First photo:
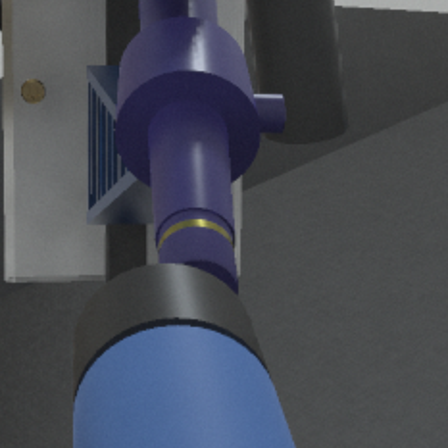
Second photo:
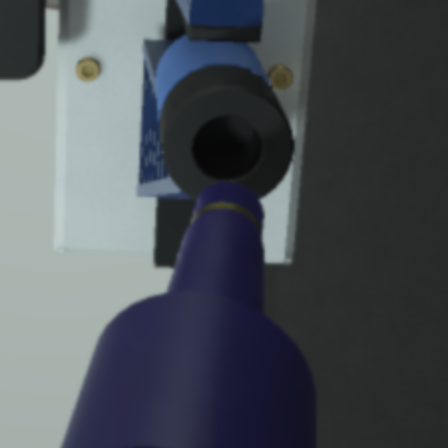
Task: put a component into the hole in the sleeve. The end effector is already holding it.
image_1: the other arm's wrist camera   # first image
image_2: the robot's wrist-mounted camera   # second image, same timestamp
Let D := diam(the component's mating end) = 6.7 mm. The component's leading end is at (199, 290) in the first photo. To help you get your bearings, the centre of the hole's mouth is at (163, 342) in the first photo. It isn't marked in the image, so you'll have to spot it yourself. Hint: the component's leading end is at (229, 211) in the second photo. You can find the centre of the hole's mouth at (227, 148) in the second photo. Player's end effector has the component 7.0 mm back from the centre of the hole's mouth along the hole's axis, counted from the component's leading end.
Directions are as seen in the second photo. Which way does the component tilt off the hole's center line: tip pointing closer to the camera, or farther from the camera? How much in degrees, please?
1° closer

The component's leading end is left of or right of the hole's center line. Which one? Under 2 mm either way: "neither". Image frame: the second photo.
neither

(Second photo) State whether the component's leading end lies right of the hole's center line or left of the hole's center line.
left
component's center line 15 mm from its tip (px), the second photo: (214, 302)

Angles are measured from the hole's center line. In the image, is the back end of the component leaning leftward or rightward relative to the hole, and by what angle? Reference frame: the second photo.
Leftward, 11°

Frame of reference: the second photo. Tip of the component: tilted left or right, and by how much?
Right by 11°
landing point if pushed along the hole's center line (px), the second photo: (222, 181)
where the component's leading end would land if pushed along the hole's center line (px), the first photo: (211, 338)
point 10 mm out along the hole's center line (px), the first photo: (151, 276)

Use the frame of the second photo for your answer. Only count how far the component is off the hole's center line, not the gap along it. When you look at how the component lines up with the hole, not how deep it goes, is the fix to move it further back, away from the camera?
No

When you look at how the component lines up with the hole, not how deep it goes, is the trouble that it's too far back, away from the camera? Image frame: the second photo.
Yes
